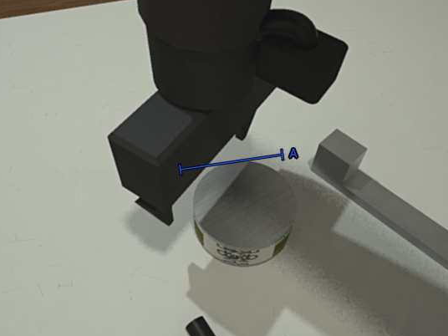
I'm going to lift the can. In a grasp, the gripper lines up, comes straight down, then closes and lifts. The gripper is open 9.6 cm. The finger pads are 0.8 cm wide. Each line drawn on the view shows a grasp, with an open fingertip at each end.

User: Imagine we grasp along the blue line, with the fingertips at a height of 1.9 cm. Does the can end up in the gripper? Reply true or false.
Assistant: false
